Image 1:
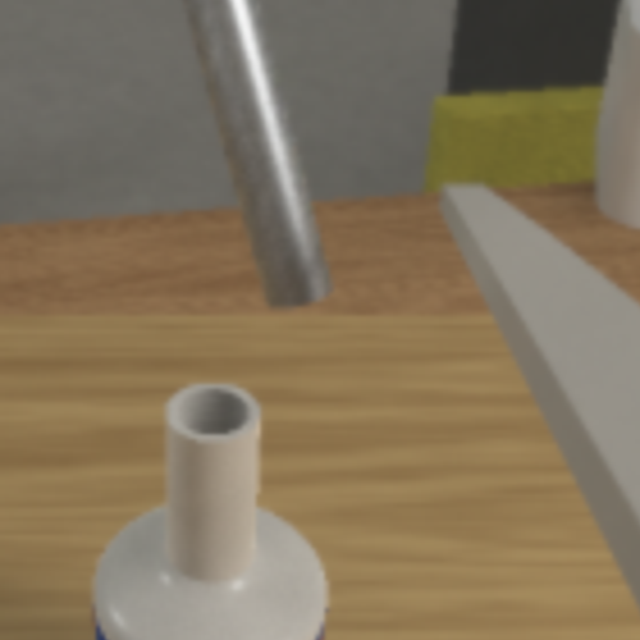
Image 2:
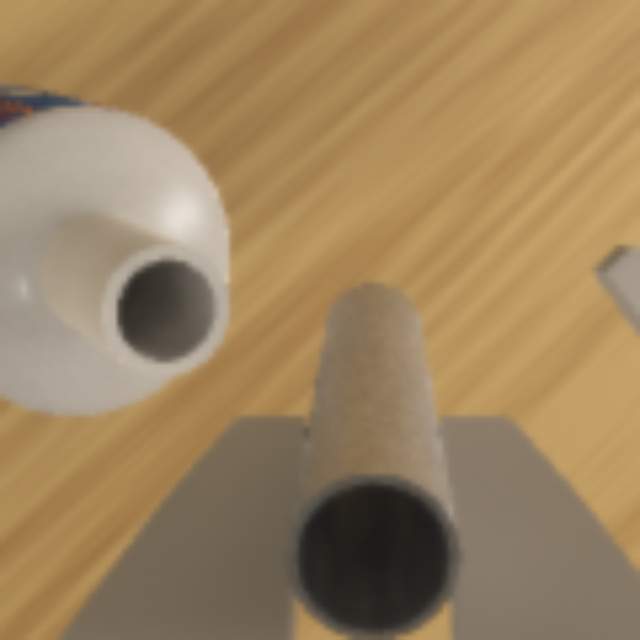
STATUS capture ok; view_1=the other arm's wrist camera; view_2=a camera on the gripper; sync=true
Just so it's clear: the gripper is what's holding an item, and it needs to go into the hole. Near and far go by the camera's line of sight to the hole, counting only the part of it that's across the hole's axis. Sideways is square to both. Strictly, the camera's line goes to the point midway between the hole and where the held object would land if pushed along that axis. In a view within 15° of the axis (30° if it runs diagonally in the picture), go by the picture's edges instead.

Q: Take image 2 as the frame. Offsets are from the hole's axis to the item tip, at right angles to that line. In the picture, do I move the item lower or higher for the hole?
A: Move it lower in the picture.

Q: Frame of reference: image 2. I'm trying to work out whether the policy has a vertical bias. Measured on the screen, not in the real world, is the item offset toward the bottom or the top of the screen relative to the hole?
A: Top

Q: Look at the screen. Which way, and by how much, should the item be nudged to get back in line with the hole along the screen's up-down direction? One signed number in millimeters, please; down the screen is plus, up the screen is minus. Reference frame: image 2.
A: +9 mm

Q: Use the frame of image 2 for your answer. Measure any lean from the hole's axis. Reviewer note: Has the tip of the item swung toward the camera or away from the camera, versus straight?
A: The tip has swung 21.6° away from the camera.

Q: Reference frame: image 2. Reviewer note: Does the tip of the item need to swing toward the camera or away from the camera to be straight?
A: The tip needs to swing 21.6° toward the camera.

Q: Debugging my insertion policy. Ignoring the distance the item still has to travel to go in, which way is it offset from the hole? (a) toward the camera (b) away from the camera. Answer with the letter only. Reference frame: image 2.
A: b
